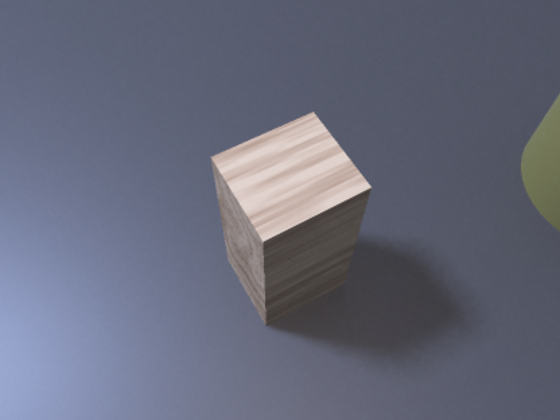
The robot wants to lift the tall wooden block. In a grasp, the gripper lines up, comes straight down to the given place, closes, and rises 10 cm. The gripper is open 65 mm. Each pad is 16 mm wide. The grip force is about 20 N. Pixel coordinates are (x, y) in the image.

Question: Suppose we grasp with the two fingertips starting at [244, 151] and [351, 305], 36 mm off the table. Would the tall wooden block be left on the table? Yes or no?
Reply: No
